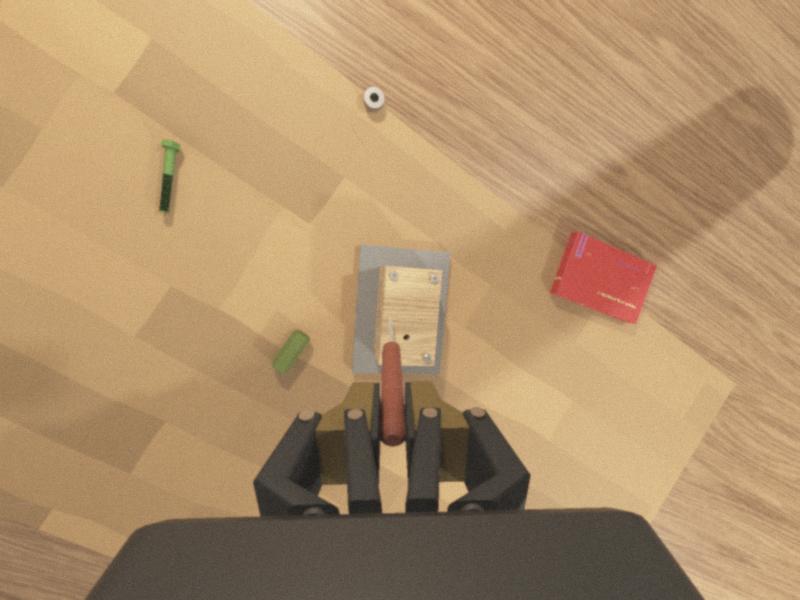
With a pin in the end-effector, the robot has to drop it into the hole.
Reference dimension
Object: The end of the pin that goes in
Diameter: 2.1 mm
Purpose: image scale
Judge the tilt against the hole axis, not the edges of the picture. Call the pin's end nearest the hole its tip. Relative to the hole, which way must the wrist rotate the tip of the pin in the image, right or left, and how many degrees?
Left, 8 degrees
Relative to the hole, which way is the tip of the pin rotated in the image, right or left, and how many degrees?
Right, 8 degrees
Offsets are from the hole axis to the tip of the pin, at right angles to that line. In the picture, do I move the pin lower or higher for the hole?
Move it lower in the picture.
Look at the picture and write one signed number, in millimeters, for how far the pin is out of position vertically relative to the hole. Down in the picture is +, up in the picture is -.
-15 mm
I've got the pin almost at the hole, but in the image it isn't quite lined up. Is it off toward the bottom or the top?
top
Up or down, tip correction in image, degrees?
Down 16°
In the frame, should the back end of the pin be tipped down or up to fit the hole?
up
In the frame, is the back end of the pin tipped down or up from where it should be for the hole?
down
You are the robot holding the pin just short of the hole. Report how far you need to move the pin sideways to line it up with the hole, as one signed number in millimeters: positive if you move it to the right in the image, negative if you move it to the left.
+11 mm
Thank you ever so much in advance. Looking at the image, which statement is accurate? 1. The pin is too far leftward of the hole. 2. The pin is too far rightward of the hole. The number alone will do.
1
